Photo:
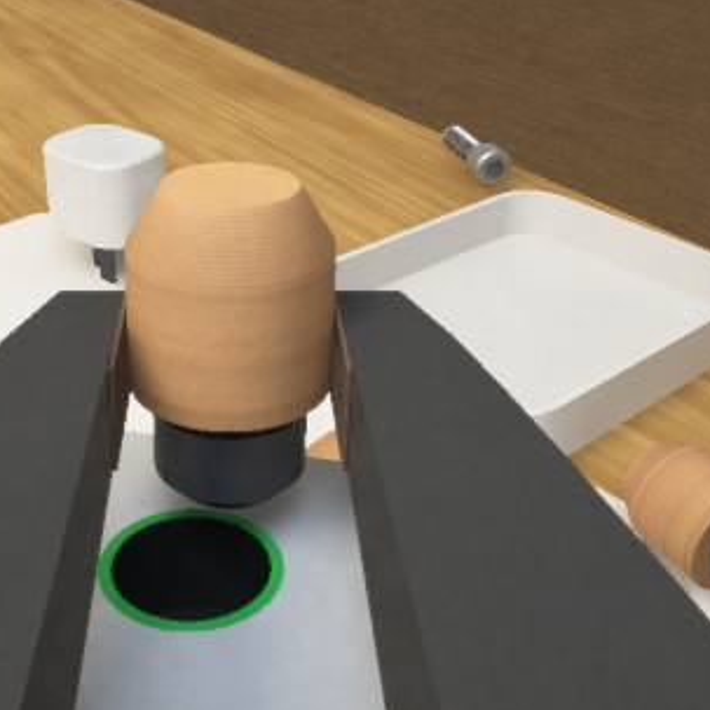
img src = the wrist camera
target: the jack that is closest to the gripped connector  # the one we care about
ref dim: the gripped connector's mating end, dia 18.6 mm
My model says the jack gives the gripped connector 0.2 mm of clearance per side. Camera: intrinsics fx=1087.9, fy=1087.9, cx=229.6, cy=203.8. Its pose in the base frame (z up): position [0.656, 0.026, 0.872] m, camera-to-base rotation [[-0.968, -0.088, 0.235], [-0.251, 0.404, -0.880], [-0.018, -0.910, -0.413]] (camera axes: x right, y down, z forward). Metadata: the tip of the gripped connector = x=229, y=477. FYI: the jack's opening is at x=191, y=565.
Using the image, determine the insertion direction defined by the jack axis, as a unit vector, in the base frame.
[0.00, 0.08, -1.00]

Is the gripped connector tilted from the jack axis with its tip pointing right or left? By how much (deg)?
0 degrees

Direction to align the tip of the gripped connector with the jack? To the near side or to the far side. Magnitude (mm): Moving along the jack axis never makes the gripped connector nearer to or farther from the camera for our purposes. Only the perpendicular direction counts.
9 mm to the near side

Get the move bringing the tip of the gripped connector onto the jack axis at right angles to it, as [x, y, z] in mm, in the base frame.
[2.1, 9.7, 0.7]

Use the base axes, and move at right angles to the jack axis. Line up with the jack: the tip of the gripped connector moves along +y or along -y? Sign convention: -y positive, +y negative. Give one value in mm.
-10

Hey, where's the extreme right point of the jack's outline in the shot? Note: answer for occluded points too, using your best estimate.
x=271, y=564

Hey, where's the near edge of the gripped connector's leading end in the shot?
x=230, y=509

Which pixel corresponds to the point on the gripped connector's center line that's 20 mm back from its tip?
x=230, y=332

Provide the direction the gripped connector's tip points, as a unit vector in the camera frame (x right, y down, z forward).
[0.00, 0.94, 0.34]

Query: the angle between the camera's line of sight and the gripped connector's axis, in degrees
56

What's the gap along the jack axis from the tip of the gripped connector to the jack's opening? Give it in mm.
6 mm

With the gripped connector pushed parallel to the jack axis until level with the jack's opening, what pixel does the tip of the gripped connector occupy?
x=229, y=519

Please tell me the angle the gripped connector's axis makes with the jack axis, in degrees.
0
